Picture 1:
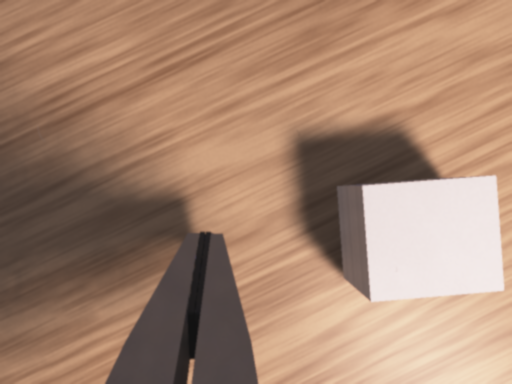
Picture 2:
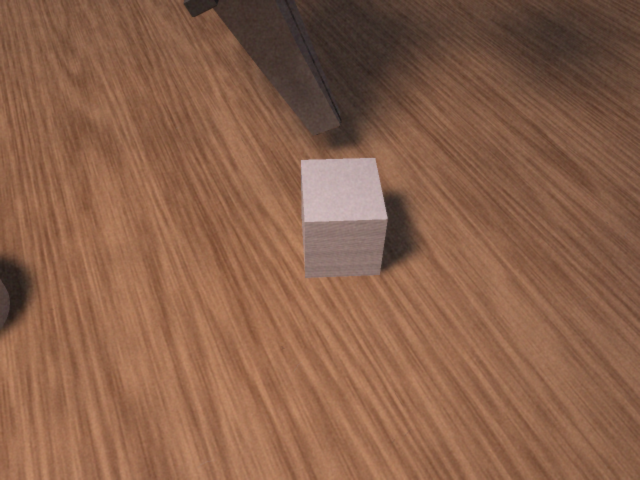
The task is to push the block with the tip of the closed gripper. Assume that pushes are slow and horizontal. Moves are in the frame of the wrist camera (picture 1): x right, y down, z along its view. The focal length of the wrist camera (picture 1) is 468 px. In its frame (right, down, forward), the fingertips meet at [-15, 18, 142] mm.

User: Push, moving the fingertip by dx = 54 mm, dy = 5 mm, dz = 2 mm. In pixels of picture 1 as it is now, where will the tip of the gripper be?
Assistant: [384, 268]

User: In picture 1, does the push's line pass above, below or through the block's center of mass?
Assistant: Below it

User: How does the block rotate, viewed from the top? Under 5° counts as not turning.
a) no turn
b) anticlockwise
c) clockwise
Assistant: b

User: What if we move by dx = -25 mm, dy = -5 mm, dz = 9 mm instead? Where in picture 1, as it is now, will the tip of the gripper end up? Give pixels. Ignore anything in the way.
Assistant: [132, 230]

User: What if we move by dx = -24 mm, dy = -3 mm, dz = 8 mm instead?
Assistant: [132, 237]

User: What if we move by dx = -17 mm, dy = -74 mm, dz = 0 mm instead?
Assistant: [151, 7]

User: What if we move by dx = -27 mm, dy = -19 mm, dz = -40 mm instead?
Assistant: [61, 189]

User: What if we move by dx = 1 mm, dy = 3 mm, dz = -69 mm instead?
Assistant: [165, 328]

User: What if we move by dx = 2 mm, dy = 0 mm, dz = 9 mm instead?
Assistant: [216, 247]
